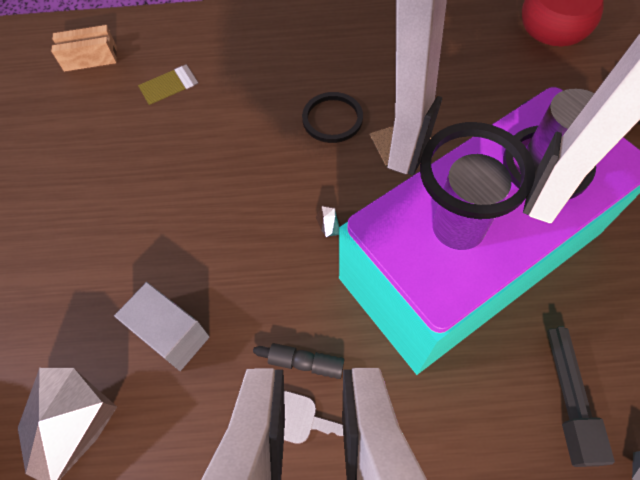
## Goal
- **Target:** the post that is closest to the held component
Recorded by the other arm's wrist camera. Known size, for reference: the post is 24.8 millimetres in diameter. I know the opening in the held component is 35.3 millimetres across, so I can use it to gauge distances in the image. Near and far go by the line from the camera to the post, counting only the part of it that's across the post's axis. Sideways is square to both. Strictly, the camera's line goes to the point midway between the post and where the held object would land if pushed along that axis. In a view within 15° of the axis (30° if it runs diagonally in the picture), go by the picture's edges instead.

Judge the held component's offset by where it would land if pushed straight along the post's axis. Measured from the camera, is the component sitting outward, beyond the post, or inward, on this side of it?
Inward
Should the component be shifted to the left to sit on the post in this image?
No
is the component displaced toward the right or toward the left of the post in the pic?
toward the left
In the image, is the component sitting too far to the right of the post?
No
